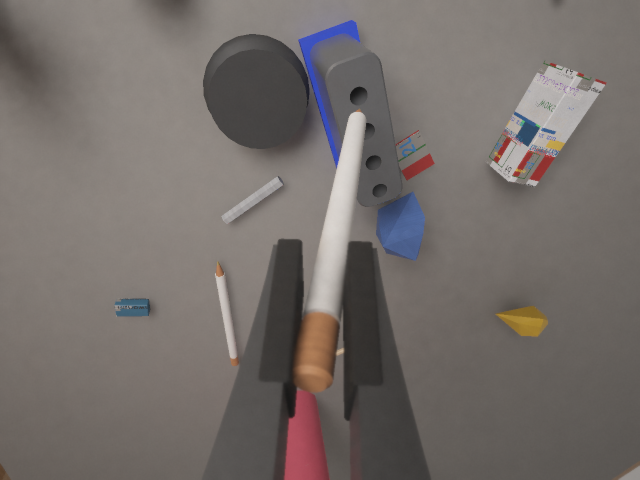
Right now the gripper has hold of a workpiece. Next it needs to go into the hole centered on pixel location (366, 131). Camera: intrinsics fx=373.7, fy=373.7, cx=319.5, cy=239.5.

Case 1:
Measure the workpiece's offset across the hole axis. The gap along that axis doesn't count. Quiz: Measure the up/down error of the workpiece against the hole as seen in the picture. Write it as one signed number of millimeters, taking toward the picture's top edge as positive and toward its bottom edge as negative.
+16.3 mm

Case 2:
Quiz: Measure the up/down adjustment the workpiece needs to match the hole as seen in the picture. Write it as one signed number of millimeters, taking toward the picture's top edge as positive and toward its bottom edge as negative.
-16.3 mm

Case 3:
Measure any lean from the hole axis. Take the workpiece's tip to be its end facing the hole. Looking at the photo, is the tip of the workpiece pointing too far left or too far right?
It's pointing too far right.

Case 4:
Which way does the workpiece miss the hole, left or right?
left

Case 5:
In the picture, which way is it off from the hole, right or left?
left
